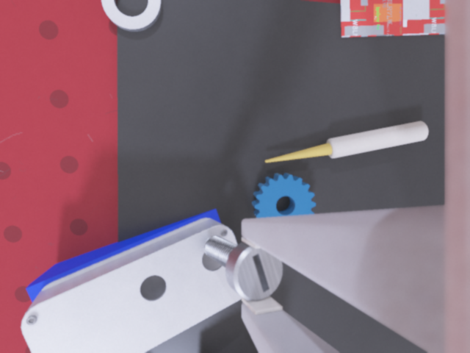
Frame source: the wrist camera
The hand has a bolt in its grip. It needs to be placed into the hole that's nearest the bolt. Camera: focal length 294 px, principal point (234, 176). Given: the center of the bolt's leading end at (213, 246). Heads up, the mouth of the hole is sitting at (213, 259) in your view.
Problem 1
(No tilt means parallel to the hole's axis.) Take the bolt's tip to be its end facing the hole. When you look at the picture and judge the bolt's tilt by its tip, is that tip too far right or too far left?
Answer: The tip is too far left.
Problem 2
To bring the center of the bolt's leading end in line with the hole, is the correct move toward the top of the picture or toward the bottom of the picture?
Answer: Down
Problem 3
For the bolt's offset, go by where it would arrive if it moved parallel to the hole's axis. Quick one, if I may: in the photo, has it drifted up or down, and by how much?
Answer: Up, 8.4 mm
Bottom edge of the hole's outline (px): (213, 271)
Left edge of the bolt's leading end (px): (203, 247)
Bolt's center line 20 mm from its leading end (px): (229, 255)
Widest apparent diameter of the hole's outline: 25 px
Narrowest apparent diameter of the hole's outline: 22 px
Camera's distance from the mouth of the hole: 16.9 cm
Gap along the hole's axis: 4.6 mm
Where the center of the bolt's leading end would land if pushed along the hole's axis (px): (211, 244)
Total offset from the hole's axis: 8.5 mm
